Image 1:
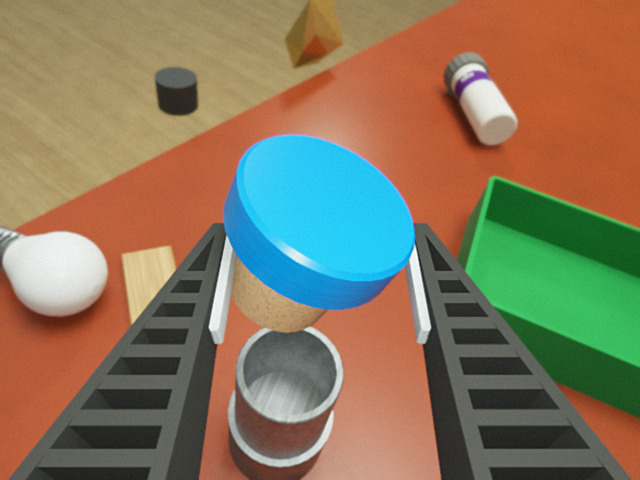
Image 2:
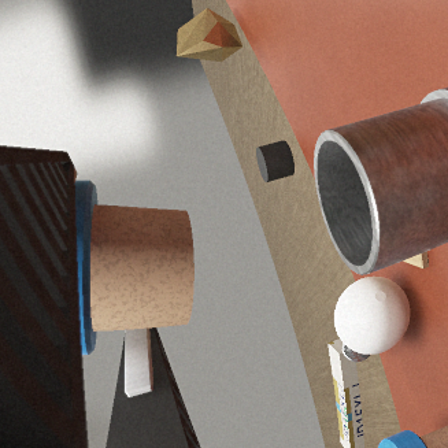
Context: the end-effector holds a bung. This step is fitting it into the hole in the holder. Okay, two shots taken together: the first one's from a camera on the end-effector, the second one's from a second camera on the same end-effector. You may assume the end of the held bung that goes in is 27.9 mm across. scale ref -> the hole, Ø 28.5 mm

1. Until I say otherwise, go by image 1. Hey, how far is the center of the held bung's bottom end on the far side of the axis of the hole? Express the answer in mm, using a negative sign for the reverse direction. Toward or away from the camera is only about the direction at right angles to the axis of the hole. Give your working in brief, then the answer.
Image 1: leading end at (278, 285), hole at (290, 368)
Image 2: leading end at (185, 267), hole at (342, 203)
Let g be the gap along the axis, d the offset away from image 1's camera, and s the offset to the right in image 1
s ≈ -7.0 mm
In image 1 it looks 18.6 mm out along the axis: 0.46 g + 0.89 d + 0.05 s = 18.6
In image 2 it looks 36.6 mm out along the axis: 0.94 g + 0.28 d - 0.21 s = 36.6
Solving: g = 36.7 mm, d = 2.3 mm
Final answer: 2.3
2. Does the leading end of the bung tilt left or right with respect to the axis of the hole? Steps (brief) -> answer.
Leading end at (278, 285)
30 mm back along its center line: (329, 203)
If it were straight, that would be at (290, 195)
The difference has a component of 39.4 px right
At about 4.98 px/mm, that's 39.4 / 4.98 = 7.9 mm
Its tail end leans asin(7.9 / 30) = 15° that way, so its leading end points left
Final answer: Left
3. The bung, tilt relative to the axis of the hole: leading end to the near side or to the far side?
Near side
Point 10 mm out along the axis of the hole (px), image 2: (301, 216)
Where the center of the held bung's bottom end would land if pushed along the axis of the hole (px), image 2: (338, 223)
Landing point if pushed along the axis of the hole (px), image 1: (269, 357)
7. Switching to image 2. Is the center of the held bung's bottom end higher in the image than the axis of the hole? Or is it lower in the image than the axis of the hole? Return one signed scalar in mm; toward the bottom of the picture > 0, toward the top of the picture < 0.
4.1
